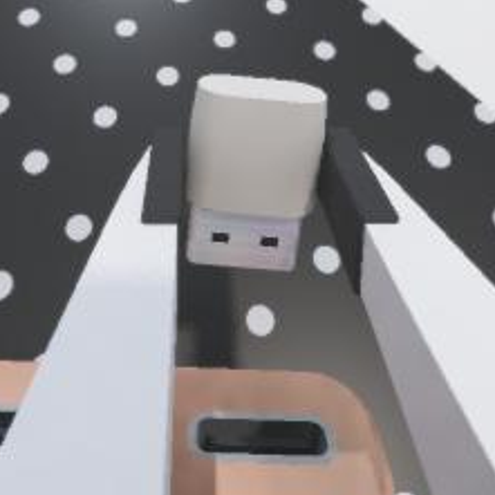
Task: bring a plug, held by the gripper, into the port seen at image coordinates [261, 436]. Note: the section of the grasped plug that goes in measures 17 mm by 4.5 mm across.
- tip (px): [240, 259]
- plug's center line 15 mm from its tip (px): [251, 170]
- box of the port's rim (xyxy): [195, 418, 326, 456]
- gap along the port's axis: 14.9 mm
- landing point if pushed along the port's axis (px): [235, 341]
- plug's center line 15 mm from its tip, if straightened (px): [245, 171]
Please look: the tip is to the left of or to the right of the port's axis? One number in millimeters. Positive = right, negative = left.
-4.8
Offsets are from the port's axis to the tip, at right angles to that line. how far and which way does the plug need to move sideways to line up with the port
4.8 mm right
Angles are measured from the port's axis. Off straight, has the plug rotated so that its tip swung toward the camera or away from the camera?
Toward the camera
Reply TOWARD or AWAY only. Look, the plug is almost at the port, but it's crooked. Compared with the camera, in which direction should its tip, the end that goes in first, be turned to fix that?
AWAY
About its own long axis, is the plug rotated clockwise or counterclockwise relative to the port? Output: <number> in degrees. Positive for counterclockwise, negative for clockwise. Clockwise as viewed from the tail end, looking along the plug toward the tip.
1
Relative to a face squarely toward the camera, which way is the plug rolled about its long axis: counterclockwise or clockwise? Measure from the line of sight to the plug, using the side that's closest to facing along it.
counterclockwise
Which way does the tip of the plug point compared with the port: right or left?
Left
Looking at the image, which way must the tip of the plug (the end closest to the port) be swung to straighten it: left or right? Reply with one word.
right
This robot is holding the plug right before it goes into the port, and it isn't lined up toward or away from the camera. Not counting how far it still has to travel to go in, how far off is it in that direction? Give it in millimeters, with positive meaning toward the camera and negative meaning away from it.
-16.6 mm
